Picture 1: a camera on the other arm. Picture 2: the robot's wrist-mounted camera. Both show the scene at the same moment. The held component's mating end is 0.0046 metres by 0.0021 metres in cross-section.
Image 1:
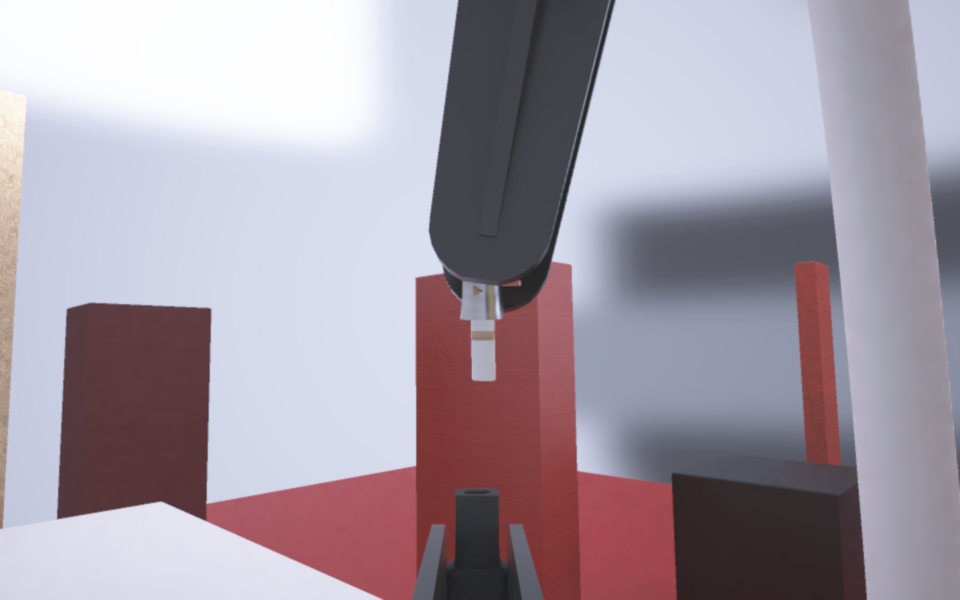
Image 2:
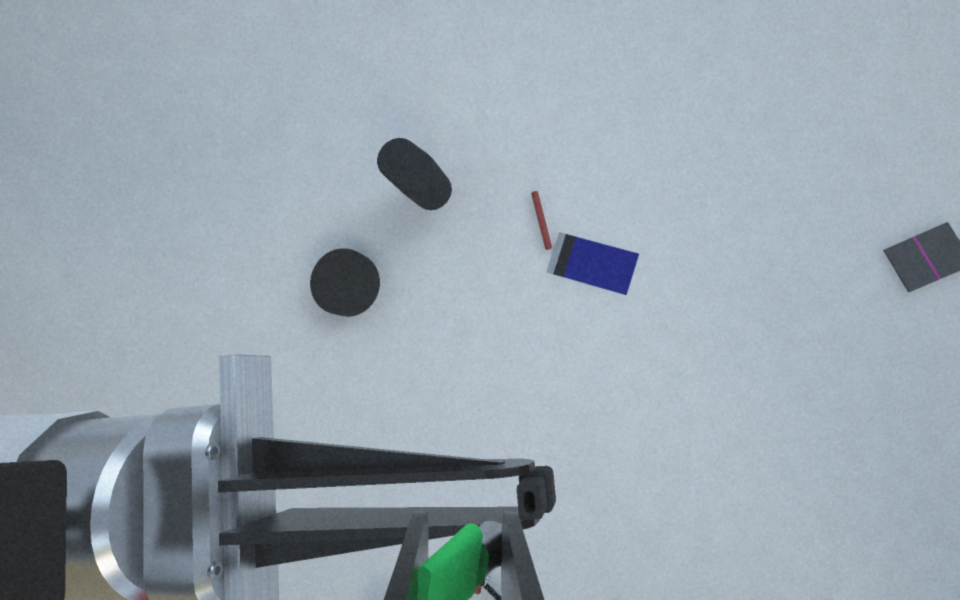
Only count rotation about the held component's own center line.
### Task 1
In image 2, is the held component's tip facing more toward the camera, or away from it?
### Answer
Away
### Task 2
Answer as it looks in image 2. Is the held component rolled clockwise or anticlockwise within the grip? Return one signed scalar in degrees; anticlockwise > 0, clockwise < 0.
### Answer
-9.3
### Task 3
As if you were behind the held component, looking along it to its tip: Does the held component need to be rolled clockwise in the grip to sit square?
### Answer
No
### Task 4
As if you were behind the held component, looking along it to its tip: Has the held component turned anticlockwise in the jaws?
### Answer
No
